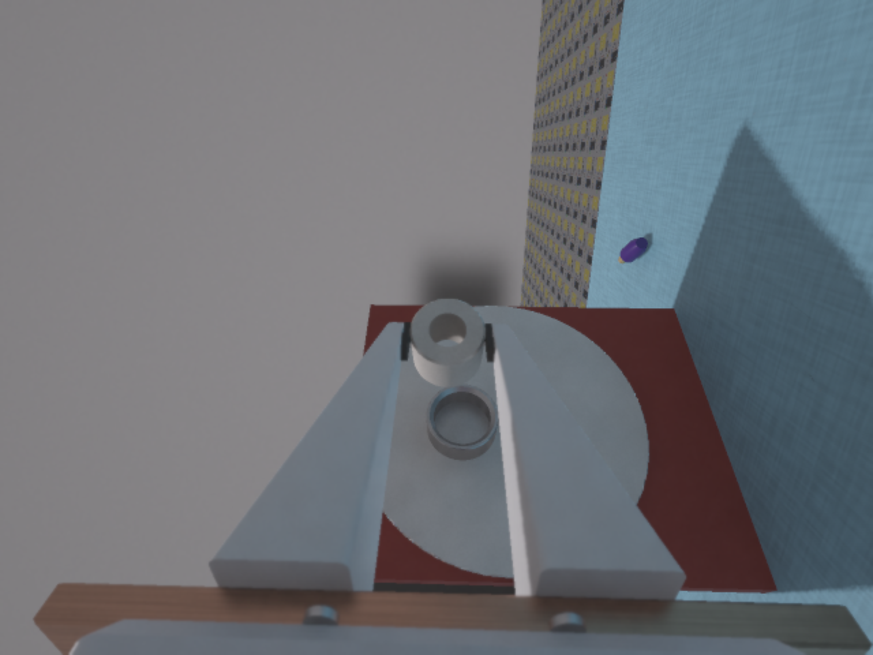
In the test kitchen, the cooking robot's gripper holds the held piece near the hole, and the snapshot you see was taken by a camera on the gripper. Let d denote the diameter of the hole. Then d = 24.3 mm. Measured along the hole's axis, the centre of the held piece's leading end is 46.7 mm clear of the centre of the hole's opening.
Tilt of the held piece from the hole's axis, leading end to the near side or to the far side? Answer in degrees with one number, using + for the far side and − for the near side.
9
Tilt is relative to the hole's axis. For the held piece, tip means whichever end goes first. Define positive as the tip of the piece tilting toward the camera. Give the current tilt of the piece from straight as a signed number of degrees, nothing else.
-9
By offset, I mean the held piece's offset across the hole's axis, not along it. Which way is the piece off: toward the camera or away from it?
Toward the camera, 1 mm.
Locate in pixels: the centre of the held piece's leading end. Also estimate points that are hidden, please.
(447, 355)
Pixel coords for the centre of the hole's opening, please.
(462, 415)
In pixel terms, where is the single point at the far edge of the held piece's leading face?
(449, 325)
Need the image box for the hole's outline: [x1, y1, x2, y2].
[433, 389, 491, 442]
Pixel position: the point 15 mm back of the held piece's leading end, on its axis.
(447, 334)
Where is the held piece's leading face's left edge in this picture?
(413, 353)
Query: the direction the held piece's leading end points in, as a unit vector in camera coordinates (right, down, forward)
[0.02, 0.48, 0.88]
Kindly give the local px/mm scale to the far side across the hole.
2.2
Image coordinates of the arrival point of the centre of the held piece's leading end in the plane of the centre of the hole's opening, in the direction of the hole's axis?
(446, 416)
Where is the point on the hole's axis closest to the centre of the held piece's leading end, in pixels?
(467, 352)
